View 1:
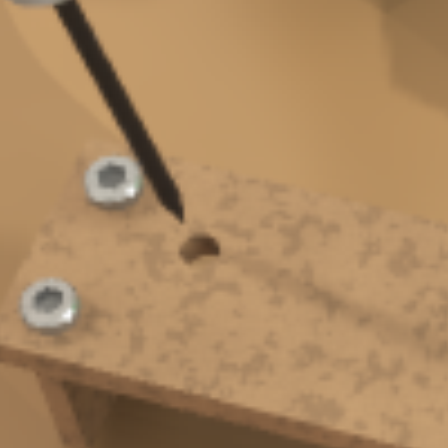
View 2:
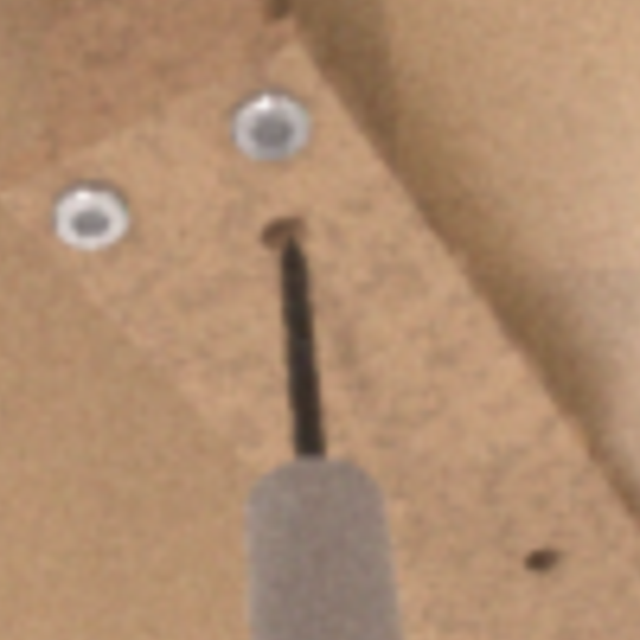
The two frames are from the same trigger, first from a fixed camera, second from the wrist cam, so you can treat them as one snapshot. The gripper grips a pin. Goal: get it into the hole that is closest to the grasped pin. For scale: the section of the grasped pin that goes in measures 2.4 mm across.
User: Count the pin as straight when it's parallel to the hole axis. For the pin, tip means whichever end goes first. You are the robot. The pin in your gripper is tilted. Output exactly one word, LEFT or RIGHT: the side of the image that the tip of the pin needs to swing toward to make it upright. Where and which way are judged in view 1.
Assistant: LEFT
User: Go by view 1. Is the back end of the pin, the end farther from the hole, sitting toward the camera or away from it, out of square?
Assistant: Away from it
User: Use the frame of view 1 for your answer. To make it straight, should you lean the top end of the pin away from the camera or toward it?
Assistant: toward
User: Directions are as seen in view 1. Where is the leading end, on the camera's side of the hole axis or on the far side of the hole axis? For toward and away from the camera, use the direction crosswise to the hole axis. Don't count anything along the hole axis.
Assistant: Far side
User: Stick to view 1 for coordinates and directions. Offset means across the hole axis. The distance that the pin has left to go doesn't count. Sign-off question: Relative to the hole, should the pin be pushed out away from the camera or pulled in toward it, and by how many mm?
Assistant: In toward the camera, 2.1 mm
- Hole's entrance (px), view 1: [199, 250]
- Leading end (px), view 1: [183, 222]
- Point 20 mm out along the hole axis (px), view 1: [162, 133]
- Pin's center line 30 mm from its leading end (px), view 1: [72, 17]
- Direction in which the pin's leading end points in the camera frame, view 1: [0.24, 0.58, 0.78]
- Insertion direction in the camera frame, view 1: [0.05, 0.49, 0.87]
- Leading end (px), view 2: [290, 238]
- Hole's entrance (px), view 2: [285, 235]
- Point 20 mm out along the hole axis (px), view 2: [311, 412]
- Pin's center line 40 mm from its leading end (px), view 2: [318, 548]
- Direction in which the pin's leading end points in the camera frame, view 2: [-0.08, -0.62, 0.78]
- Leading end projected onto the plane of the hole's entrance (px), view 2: [287, 216]
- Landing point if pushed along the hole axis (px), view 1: [188, 237]
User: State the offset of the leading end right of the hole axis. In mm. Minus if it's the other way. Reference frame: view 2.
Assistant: 0.4
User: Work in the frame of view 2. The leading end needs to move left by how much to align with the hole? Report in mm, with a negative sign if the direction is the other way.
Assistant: 0.4
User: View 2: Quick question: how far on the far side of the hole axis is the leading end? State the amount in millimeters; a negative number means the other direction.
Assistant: -2.2
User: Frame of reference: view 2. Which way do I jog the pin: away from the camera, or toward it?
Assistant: away
